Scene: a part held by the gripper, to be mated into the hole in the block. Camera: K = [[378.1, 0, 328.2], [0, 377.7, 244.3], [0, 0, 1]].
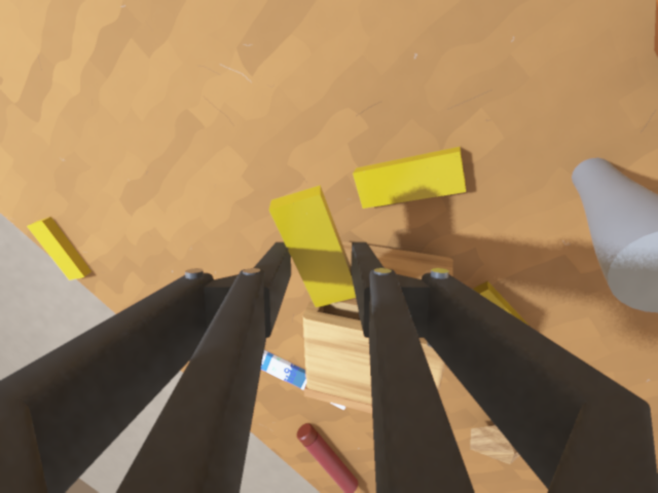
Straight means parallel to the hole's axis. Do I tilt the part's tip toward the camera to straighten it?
Yes.
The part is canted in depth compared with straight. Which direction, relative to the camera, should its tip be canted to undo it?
Toward the camera
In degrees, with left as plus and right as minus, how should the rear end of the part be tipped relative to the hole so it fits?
-18°
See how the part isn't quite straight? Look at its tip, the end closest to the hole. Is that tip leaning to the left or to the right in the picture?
Right
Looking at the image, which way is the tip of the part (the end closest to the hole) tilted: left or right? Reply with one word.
right
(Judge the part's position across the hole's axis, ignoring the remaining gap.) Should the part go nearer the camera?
Yes
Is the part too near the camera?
No
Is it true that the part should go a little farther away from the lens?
No
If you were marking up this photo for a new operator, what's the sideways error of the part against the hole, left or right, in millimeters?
Left, 3 mm
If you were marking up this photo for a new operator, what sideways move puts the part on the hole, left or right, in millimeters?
Right, 3 mm
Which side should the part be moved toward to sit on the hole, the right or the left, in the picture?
right
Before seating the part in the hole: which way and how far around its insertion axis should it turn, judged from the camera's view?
clockwise 16°
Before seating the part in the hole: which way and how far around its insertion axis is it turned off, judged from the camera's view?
counterclockwise 16°
